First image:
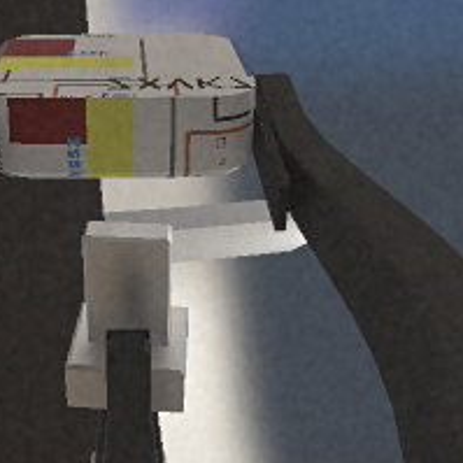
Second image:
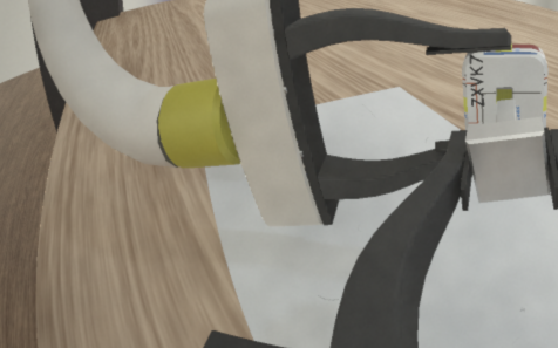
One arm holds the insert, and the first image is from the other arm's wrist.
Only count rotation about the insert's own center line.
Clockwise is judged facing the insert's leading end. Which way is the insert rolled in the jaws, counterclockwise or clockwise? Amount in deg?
7 degrees clockwise
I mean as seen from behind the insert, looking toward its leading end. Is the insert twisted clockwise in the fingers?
no
